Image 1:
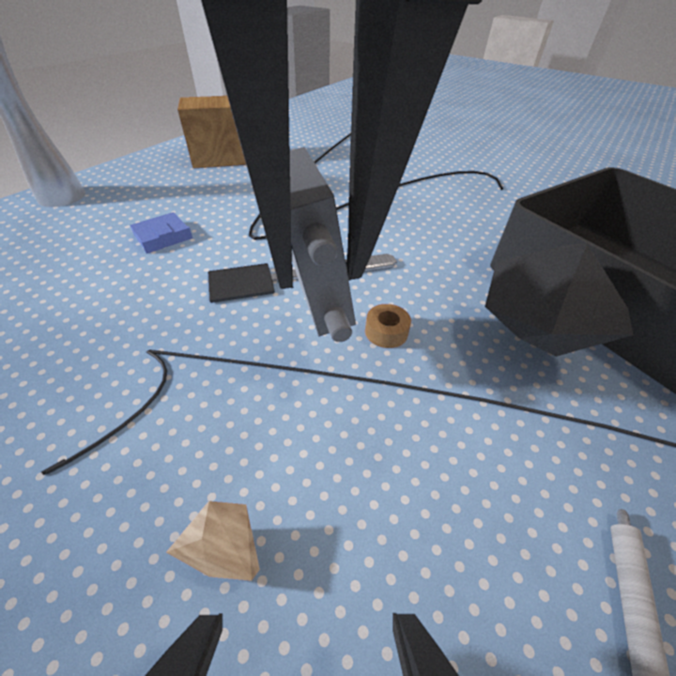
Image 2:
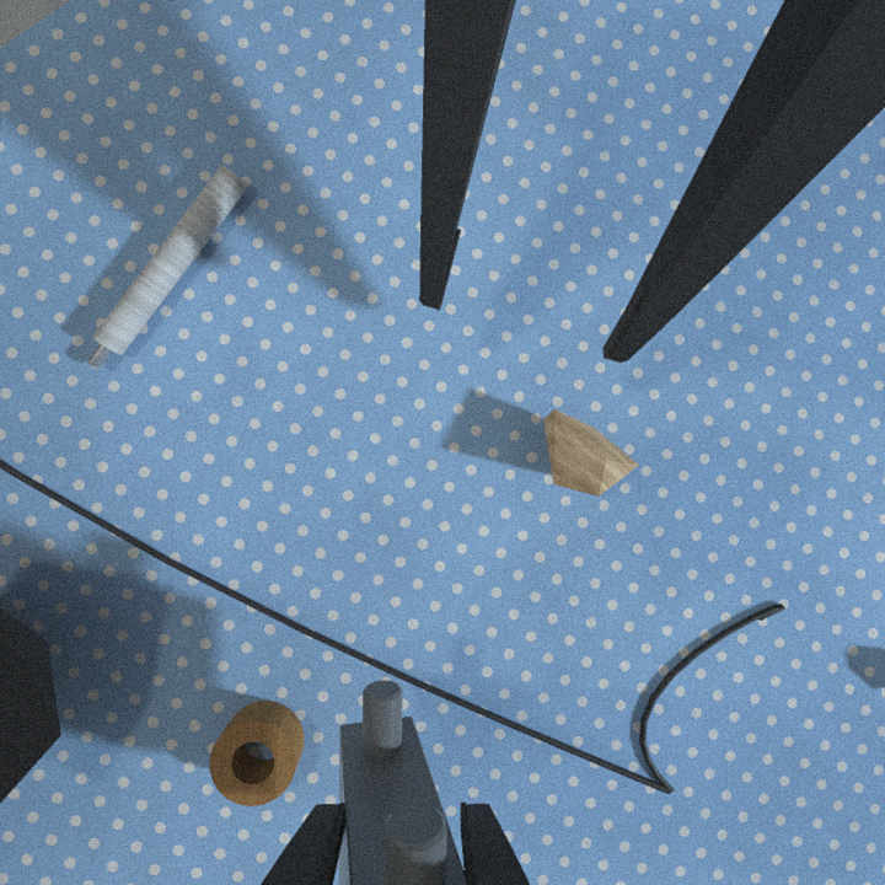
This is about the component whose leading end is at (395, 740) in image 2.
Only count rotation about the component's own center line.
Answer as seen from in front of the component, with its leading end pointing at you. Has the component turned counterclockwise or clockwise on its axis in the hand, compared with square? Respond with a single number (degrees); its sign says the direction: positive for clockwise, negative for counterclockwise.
-12
